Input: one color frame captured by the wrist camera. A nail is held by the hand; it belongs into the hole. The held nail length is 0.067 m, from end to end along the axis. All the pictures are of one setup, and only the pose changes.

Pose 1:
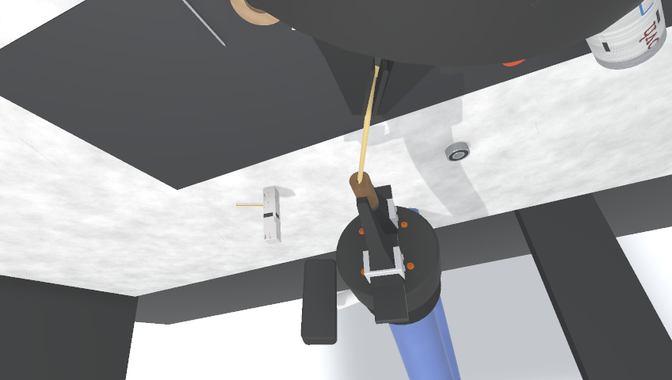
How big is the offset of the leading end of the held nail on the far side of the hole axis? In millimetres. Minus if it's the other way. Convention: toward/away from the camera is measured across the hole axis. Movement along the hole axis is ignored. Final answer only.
-9.2
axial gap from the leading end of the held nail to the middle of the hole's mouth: 9.4 mm

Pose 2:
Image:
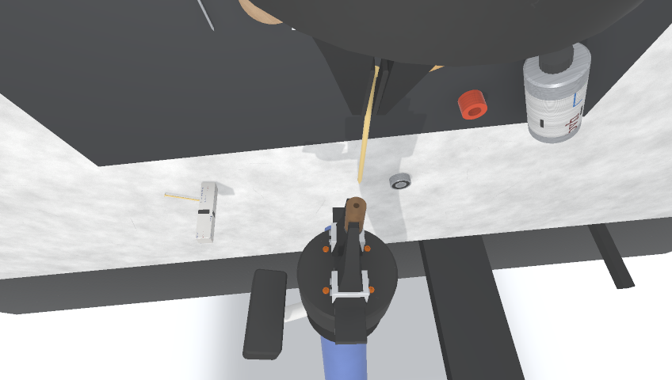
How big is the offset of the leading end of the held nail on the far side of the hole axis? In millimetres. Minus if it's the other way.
0.0
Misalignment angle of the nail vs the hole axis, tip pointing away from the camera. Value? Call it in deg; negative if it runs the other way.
0
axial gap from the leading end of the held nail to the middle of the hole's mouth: 21.2 mm

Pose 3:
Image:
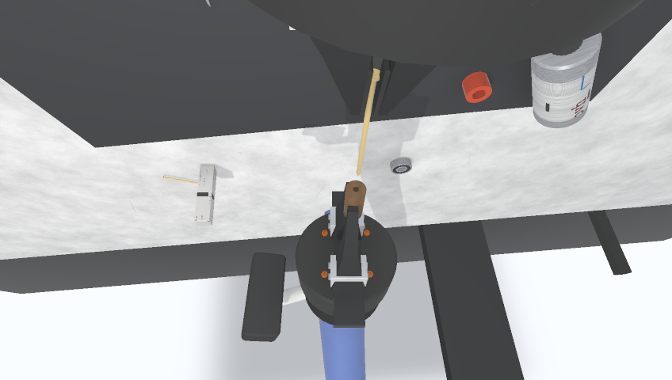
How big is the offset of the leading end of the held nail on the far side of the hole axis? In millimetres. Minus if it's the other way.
0.0
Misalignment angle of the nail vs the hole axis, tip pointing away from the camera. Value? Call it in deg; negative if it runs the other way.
3
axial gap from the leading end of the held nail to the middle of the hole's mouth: 12.7 mm
